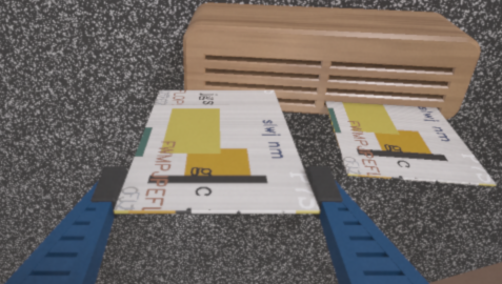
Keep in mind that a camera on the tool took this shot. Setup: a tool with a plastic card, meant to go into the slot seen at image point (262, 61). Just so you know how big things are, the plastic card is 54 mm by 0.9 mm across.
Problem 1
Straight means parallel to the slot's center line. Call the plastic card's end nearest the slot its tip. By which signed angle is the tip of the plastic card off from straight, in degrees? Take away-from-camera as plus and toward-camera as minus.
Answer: +8°

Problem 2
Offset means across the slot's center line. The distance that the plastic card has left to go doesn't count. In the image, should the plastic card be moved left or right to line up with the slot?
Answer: Right

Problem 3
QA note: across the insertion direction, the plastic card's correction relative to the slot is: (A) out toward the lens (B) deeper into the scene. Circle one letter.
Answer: A

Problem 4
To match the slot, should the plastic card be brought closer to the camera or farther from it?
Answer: Closer

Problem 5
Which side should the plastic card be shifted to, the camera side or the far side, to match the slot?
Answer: The camera side, 12.5 mm.

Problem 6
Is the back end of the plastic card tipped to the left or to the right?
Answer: right

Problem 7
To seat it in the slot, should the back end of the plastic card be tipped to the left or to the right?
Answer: left
